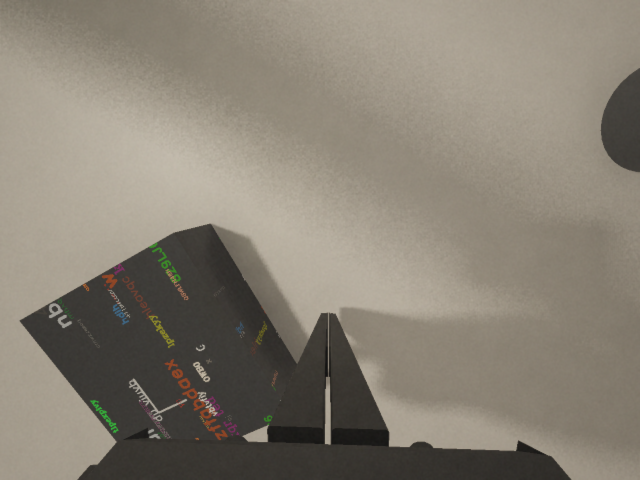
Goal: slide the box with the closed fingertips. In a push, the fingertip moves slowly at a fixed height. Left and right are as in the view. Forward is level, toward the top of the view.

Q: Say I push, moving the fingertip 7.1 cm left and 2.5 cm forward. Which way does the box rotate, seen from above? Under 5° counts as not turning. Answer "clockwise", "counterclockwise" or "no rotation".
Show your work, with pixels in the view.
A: The push goes from (328, 324) to (182, 274).
In the view, it goes mostly left.
The center of mass is at (178, 347).
The push's line passes above the center of mass.
Pushing left, above the center of mass, turns it counterclockwise.
Answer: counterclockwise
